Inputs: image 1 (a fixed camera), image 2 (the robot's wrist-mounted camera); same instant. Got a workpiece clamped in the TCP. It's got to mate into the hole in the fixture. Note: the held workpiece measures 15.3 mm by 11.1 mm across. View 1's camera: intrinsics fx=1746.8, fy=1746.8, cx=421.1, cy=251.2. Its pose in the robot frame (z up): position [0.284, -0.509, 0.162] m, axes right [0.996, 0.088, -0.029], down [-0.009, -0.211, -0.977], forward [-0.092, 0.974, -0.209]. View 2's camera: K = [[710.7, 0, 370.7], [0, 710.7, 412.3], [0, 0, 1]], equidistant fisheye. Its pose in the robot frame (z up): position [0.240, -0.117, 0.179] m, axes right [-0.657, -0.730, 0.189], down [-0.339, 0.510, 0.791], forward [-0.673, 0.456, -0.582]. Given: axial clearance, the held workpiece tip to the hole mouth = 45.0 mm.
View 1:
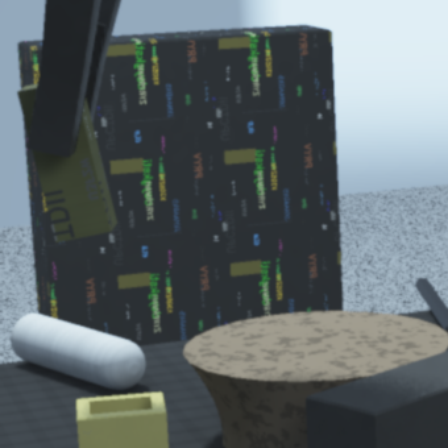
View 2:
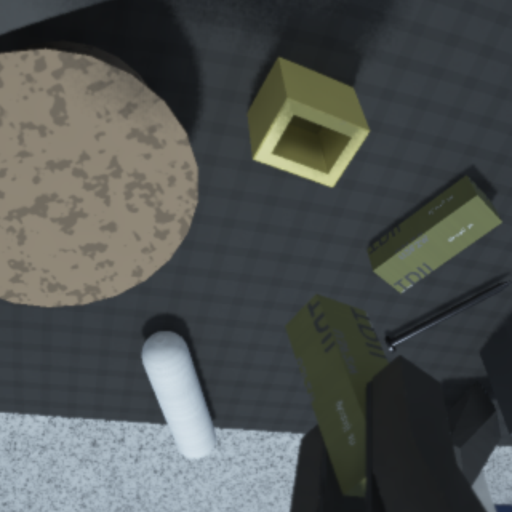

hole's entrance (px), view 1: (120, 405)
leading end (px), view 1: (86, 232)
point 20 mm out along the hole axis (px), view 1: (115, 333)
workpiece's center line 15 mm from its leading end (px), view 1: (73, 180)
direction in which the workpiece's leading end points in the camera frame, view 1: [0.20, 0.95, 0.22]
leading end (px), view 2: (326, 318)
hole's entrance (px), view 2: (311, 145)
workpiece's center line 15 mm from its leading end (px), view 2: (346, 372)
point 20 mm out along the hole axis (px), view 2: (322, 189)
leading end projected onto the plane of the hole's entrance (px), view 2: (301, 199)
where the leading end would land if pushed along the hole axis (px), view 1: (97, 390)
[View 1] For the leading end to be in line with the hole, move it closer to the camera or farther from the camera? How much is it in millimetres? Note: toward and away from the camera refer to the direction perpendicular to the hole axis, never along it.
16.1 mm closer
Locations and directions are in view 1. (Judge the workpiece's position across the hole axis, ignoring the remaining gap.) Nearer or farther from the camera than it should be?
farther
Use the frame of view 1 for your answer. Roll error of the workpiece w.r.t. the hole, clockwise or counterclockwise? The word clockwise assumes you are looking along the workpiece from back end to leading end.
clockwise
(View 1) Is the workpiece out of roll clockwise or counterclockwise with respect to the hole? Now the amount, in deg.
10.8° clockwise
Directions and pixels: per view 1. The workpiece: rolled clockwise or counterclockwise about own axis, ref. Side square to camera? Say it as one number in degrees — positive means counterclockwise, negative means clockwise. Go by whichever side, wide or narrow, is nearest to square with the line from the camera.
-12.4
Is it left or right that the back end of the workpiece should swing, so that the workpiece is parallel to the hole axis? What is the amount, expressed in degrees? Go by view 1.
9.9° right
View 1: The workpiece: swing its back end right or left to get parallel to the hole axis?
right
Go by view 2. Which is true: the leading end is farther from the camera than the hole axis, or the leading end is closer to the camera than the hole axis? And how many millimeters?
16.3 mm farther
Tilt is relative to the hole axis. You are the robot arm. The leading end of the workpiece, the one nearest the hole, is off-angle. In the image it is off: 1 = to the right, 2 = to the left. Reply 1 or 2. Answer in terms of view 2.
2
